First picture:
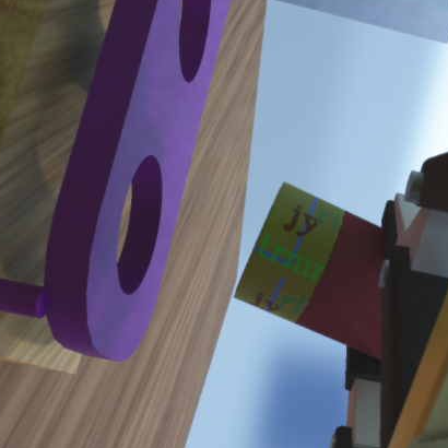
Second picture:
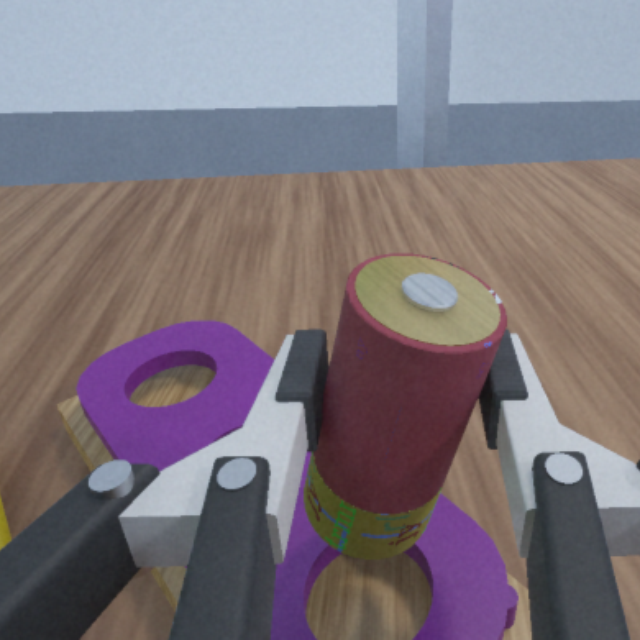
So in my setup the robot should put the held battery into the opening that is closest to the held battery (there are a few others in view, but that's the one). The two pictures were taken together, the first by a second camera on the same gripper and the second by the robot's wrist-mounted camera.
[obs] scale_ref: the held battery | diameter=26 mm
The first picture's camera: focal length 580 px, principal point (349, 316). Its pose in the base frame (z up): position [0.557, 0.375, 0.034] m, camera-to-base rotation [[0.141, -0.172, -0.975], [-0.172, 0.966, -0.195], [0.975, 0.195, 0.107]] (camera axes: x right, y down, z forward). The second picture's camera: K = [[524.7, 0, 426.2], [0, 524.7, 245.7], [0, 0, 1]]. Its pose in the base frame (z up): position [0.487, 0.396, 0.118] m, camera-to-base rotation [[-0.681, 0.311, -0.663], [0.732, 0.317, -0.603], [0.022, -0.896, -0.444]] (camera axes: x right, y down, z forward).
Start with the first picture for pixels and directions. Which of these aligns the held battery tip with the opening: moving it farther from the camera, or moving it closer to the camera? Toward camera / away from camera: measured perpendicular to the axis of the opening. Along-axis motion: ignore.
Closer
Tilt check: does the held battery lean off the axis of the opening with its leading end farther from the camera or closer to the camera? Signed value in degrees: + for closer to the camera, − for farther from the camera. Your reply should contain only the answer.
4
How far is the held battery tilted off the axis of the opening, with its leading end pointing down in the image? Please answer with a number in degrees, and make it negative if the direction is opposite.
-12
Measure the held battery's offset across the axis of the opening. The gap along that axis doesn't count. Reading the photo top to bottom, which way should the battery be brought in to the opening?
Toward the bottom
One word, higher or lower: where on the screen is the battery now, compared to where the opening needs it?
higher
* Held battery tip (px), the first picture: (257, 239)
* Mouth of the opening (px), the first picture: (141, 226)
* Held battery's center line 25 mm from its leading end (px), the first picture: (366, 287)
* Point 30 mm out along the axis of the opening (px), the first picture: (293, 257)
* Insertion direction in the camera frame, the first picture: [-0.97, -0.19, -0.11]
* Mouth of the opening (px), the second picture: (369, 586)
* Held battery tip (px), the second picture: (368, 495)
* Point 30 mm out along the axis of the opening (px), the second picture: (364, 488)
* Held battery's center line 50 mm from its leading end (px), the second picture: (428, 295)
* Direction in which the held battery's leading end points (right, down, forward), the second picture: [-0.24, 0.85, 0.46]
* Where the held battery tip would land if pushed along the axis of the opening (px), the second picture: (371, 564)
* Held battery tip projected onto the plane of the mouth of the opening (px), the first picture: (149, 216)
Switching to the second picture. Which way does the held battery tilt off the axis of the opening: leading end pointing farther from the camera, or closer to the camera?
Farther
